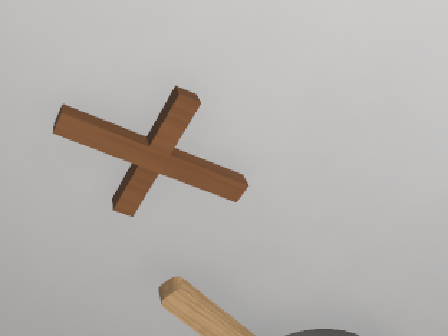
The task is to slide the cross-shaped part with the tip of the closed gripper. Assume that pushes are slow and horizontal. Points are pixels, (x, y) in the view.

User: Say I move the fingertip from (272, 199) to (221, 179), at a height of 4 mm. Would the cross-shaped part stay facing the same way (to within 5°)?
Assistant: Yes
